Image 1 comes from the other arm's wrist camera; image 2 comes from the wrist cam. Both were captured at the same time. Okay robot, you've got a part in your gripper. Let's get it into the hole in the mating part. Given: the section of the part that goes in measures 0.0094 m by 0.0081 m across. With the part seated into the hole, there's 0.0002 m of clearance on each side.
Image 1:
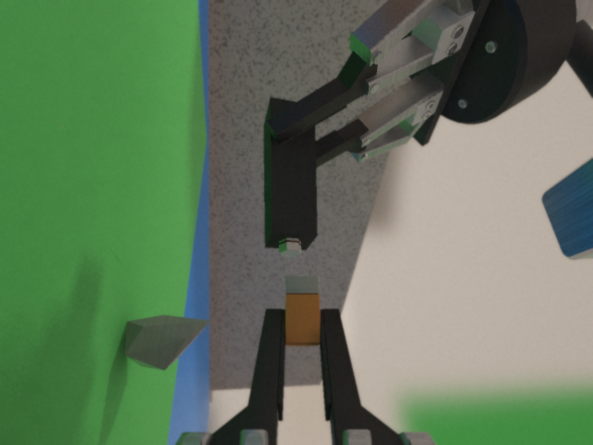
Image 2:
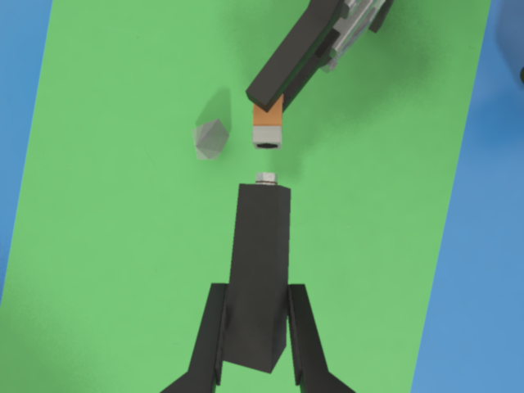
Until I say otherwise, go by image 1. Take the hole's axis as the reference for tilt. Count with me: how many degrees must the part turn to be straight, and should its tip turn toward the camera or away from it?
2.2 degrees, away from the camera.
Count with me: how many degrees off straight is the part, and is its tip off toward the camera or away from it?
2.2 degrees, toward the camera.
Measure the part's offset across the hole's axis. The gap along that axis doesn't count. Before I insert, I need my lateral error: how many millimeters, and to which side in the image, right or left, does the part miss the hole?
4.7 mm, left
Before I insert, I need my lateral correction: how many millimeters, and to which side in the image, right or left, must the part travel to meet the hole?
4.7 mm, right
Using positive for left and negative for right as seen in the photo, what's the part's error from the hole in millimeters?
+4.7 mm
